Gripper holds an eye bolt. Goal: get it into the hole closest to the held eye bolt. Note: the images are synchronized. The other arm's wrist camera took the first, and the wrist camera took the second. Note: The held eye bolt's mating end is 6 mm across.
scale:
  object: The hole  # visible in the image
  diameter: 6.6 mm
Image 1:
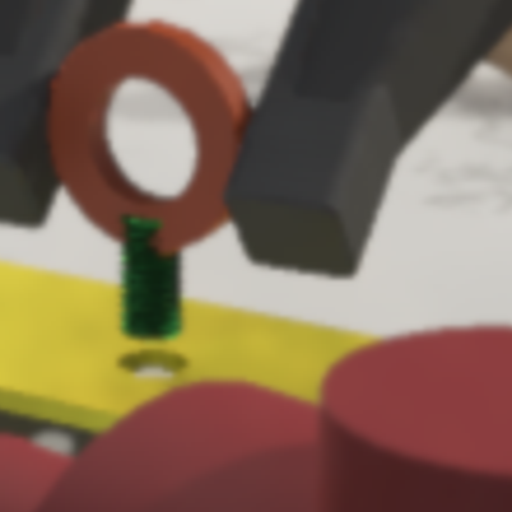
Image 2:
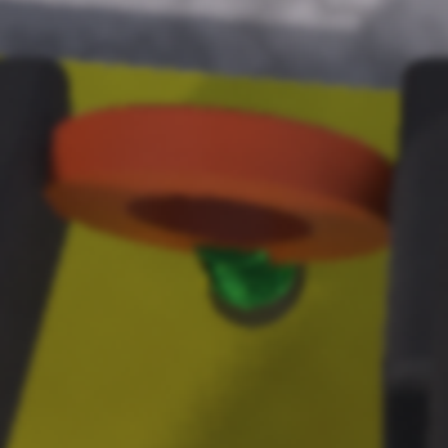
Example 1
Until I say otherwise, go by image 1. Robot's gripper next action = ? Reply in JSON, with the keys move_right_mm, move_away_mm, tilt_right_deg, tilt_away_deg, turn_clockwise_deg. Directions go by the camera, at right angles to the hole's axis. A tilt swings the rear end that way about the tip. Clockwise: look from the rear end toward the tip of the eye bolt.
{"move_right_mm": 0.1, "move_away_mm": 0.2, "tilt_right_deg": 0, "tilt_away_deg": 0, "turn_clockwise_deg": 0}
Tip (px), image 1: [151, 332]
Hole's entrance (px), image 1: [153, 362]
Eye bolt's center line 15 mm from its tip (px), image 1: [151, 165]
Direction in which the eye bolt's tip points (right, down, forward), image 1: [-0.03, 0.84, 0.54]
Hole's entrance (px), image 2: [255, 273]
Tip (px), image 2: [251, 258]
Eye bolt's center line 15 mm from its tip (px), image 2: [228, 196]
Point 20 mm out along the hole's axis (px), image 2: [223, 191]
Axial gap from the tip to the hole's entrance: 2.9 mm
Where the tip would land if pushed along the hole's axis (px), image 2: [255, 268]
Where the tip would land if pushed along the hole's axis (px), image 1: [151, 363]
